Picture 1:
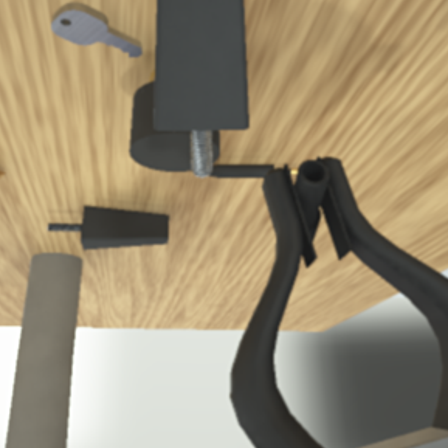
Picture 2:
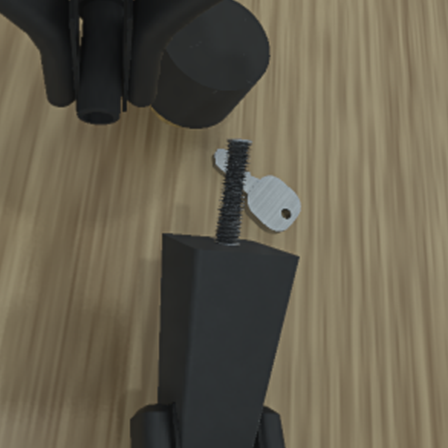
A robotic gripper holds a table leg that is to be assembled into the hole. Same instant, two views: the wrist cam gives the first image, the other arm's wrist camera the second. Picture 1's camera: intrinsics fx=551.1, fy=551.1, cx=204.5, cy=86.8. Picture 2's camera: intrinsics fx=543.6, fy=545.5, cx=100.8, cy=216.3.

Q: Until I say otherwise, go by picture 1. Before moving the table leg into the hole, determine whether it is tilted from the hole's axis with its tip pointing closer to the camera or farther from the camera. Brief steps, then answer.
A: Tip at (202, 170)
50 mm back along its center line: (200, 11)
If it were straight, that would be at (201, 46)
The difference has a component of 41.8 px farther from the camera
At about 3.04 px/mm, that's 41.8 / 3.04 = 13.7 mm
Its back end leans asin(13.7 / 50) = 16° that way, so its tip points closer to the camera
So: closer

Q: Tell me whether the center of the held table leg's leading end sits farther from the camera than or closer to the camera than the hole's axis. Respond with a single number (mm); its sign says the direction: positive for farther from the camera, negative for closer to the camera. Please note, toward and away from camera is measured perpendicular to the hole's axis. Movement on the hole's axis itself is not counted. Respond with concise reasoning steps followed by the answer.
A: Picture 1: tip at (202, 170), hole at (313, 172)
Picture 2: tip at (239, 139), hole at (98, 117)
Let g be the gap along the axis, d the offset away from picture 1's camera, and s the offset to the right in picture 1
s ≈ -31.7 mm
In picture 1 it looks -8.8 mm out along the axis: 0.56 g + 0.82 d + 0.14 s = -8.8
In picture 2 it looks 3.1 mm out along the axis: 0.93 g + 0.33 d - 0.13 s = 3.1
Solving: g = 1.0 mm, d = -6.0 mm
So: -6.0

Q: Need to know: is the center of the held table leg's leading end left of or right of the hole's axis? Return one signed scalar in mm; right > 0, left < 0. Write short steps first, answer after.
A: Tip at (202, 170), hole at (313, 172)
Gap along the axis ≈ 0.9 mm
Pushed straight in, it lands at (202, 172)
Its miss has a component of 110.7 px left
Scale that way ≈ 3.49 px/mm
Offset = 110.7 / 3.49 = 31.7 mm
So: -31.7
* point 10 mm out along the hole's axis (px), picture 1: (319, 152)
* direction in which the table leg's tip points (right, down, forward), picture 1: [0.00, 0.84, 0.54]
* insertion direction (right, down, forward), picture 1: [0.00, 0.66, 0.75]
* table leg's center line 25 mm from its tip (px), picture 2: (225, 250)
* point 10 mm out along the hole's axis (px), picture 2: (96, 163)
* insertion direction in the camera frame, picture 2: [0.05, -0.98, 0.19]
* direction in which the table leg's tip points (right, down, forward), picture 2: [0.10, -0.99, -0.09]
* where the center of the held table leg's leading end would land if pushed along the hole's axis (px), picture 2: (239, 135)
